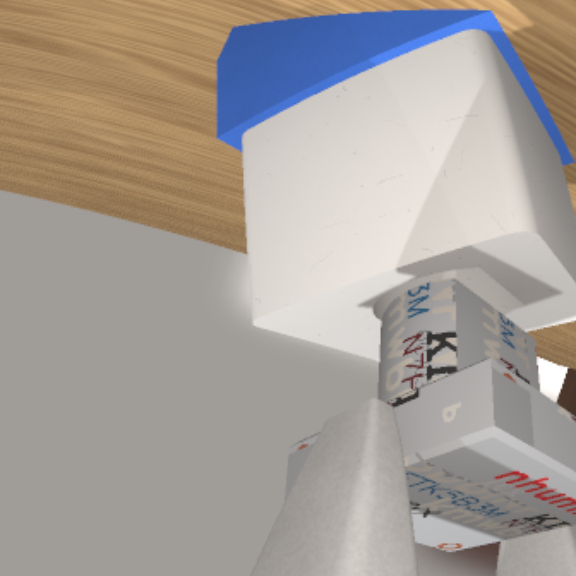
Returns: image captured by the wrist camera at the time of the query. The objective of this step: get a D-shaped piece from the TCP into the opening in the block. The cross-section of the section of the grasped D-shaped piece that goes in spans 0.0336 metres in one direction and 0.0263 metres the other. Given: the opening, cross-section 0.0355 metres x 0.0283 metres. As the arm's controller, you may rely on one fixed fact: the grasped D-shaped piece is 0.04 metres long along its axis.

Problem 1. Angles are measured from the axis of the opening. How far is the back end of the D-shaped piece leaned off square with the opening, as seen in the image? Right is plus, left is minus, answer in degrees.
-6.1°
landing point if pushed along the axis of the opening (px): (457, 302)
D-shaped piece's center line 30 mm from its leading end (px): (464, 460)
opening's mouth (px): (456, 300)
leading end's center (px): (461, 328)

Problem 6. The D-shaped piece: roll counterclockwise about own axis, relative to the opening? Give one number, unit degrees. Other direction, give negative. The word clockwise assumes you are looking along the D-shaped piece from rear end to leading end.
14.9

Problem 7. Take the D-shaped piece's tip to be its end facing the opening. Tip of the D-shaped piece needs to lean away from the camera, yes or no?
No

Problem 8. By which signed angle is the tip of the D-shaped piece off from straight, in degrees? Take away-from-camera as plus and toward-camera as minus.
+18.9°
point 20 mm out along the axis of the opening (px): (471, 392)
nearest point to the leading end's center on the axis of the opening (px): (461, 326)
